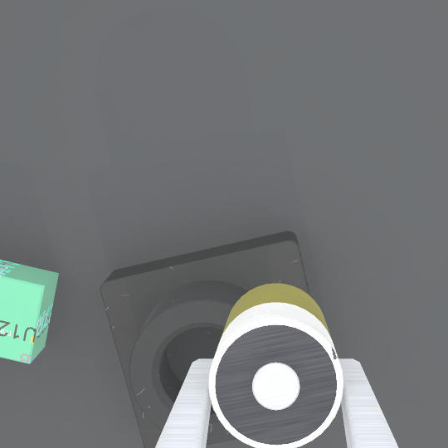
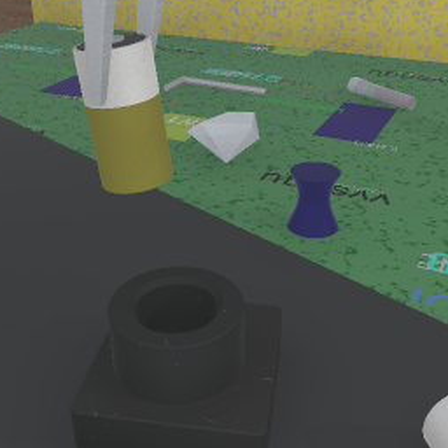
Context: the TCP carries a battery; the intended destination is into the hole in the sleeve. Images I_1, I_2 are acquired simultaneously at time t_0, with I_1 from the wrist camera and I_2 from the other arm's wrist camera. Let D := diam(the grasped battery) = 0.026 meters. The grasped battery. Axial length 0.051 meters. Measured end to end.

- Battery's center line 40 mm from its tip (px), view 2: (116, 71)
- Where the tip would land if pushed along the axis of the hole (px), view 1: (275, 297)
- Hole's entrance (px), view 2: (176, 302)
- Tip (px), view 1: (276, 333)
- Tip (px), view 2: (138, 179)
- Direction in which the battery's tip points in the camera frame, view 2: [0.13, 0.91, 0.39]
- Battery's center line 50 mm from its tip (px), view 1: (276, 385)
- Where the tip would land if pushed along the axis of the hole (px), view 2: (143, 257)
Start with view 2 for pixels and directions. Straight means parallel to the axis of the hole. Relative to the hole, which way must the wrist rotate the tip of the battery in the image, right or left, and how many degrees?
Left, 6 degrees
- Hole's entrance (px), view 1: (204, 373)
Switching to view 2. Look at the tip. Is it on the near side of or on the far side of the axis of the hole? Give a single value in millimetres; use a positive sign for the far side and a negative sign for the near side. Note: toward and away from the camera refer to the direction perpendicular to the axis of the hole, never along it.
+30.7
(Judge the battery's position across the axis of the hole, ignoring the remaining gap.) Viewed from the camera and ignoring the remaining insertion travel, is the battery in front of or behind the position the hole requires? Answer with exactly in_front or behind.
behind
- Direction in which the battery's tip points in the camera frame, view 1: [0.01, -0.07, 1.00]
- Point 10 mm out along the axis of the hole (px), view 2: (174, 278)
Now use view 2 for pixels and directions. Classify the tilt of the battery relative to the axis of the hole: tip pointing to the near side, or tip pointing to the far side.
Near side
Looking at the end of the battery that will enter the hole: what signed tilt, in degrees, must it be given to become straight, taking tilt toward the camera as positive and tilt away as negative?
-3°
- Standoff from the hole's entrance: 33.3 mm
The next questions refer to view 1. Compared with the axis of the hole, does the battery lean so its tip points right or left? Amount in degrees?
Right, 1°
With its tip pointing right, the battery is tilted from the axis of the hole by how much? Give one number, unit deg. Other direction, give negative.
+1
